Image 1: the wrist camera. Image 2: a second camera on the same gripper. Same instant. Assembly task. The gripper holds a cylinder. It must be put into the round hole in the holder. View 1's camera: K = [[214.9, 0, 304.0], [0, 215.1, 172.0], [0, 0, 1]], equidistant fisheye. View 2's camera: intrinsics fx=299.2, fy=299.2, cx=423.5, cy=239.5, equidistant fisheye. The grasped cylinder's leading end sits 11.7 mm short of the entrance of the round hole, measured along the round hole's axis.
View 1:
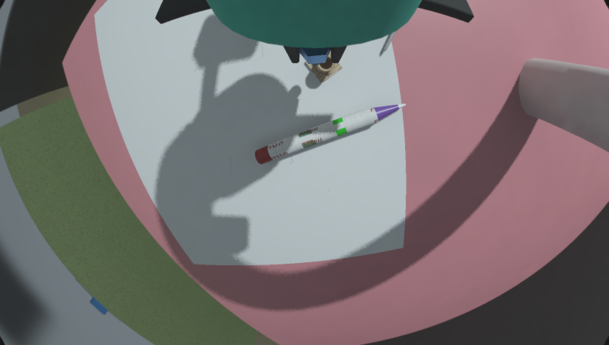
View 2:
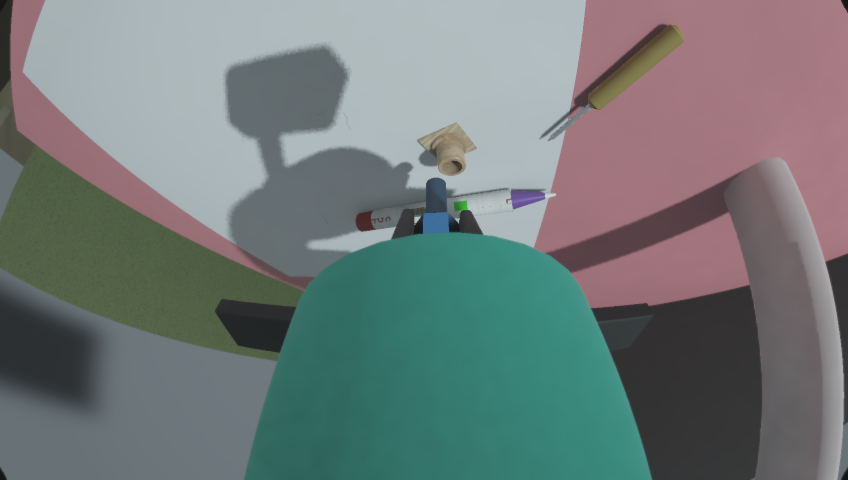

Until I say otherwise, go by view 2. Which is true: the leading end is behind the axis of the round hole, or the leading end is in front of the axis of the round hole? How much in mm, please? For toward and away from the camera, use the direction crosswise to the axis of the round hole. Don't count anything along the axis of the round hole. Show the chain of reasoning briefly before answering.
Leading end at (436, 184), round hole at (452, 167)
Gap along the axis ≈ 11.7 mm
Pushed straight in, it lands at (434, 166)
Its miss has a component of 3.1 px toward the viewer
Scale that way ≈ 1.34 px/mm
Offset = 3.1 / 1.34 = 2.3 mm
Final answer: 2.3 mm in front

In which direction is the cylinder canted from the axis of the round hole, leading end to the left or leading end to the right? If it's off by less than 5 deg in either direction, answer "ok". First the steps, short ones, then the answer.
Leading end at (436, 184)
20 mm back along its center line: (436, 217)
If it were straight, that would be at (438, 221)
The difference has a component of 1.7 px to the left
At about 2.34 px/mm, that's 1.7 / 2.34 = 0.7 mm
Its rear end leans asin(0.7 / 20) = 2° that way, so its leading end points to the right
Final answer: ok

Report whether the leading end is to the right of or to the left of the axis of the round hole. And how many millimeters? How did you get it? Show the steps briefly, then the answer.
Leading end at (436, 184), round hole at (452, 167)
Gap along the axis ≈ 11.7 mm
Pushed straight in, it lands at (434, 166)
Its miss has a component of 17.4 px to the left
Scale that way ≈ 2.03 px/mm
Offset = 17.4 / 2.03 = 8.6 mm
Final answer: 8.6 mm left

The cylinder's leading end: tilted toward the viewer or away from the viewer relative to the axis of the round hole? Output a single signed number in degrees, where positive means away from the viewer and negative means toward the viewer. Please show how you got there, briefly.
If it were straight, the cylinder would be seen about 52° from end-on
It's seen about 45° from end-on
Its rear end leans 52 - 45 = 7° toward the viewer, so its leading end points away from the viewer
Final answer: 7
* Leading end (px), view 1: (315, 59)
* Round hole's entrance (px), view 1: (326, 62)
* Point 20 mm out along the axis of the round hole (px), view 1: (329, 59)
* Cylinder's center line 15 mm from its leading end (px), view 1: (315, 54)
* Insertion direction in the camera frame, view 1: [0.00, -0.40, 0.92]
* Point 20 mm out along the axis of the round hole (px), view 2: (456, 200)
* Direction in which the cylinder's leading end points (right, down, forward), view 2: [0.01, -0.82, 0.57]
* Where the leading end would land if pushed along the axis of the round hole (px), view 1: (314, 61)

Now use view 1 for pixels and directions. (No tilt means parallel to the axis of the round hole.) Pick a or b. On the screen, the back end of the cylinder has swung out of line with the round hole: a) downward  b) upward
b
